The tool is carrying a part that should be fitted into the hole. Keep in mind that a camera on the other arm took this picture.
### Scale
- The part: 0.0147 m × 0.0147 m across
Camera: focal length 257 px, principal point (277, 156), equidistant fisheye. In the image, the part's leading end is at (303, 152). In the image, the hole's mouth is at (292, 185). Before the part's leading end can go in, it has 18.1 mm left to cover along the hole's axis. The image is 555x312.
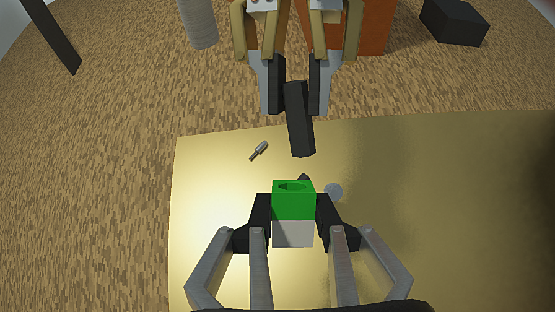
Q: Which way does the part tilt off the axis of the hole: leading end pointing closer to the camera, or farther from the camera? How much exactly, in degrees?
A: Farther, 11°
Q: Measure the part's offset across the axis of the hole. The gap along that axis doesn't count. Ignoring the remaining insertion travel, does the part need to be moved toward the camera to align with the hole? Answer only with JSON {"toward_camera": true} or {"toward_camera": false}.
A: {"toward_camera": true}
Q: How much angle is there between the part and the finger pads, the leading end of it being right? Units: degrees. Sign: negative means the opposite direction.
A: +8
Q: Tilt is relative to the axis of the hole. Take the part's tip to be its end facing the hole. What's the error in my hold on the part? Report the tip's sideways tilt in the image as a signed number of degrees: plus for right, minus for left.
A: 8°
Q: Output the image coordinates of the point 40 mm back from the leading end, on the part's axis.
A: (294, 88)
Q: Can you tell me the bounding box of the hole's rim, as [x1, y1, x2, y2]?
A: [279, 181, 306, 189]
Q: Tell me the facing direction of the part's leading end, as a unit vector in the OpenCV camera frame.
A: [0.16, 0.92, 0.36]
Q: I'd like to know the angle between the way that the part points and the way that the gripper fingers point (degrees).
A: 11°
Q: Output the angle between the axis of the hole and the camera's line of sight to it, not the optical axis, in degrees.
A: 72°
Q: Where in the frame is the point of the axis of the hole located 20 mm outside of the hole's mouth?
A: (293, 152)
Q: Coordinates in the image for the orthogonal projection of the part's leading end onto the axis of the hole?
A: (293, 155)
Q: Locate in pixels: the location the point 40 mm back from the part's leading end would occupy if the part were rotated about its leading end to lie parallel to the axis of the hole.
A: (304, 87)
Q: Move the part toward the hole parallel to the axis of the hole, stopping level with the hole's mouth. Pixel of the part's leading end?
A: (302, 180)
